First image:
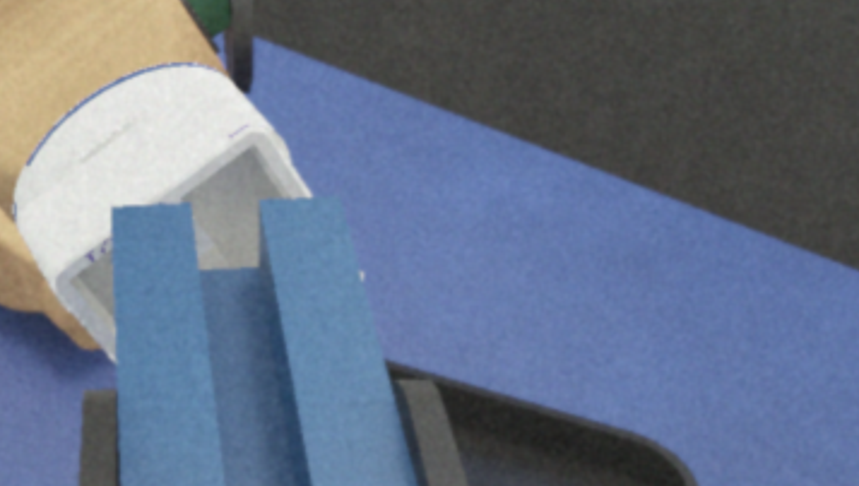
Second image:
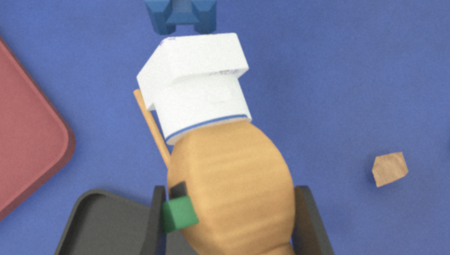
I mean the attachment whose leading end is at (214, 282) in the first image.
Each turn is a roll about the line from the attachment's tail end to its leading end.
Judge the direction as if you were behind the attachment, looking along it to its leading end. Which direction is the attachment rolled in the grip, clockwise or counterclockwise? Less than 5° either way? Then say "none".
clockwise
